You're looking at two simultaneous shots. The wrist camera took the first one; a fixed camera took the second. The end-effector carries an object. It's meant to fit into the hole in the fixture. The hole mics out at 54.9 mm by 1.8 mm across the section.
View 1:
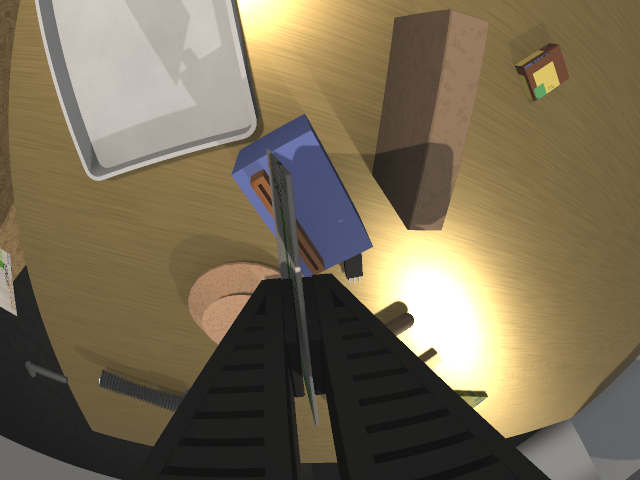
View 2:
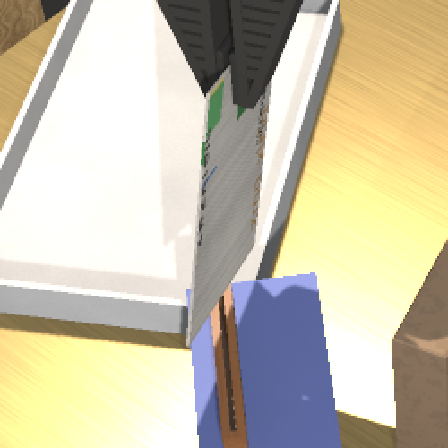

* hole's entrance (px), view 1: (290, 230)
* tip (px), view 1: (274, 213)
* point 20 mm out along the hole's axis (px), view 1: (292, 256)
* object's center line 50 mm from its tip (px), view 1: (285, 256)
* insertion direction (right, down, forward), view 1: [-0.13, -0.55, 0.83]
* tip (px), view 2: (221, 294)
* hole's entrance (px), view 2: (226, 355)
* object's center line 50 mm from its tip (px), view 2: (234, 156)
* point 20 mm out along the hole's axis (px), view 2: (219, 313)
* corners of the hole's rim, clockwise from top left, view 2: (216, 287), (222, 286), (236, 428), (230, 429)
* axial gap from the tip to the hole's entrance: 9.0 mm
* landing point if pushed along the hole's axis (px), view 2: (224, 312)
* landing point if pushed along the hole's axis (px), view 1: (274, 203)
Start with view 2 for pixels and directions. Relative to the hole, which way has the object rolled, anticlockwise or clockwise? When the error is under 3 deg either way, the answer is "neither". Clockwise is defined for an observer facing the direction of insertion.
clockwise
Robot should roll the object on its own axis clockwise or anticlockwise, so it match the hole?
anticlockwise
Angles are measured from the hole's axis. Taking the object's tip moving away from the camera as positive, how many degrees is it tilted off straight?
-11°
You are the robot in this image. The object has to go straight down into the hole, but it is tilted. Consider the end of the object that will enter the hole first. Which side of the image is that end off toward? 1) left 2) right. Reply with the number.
1
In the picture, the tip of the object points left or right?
left
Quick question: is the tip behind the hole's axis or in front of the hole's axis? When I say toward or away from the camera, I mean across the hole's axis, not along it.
behind
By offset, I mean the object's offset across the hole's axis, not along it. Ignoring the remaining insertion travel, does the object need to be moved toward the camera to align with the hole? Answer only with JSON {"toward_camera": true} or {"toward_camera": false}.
{"toward_camera": true}
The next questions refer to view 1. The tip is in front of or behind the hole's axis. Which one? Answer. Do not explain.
in front
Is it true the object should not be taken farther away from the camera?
No
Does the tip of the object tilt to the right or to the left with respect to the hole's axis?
left
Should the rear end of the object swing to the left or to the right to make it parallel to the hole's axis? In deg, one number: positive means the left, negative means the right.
4
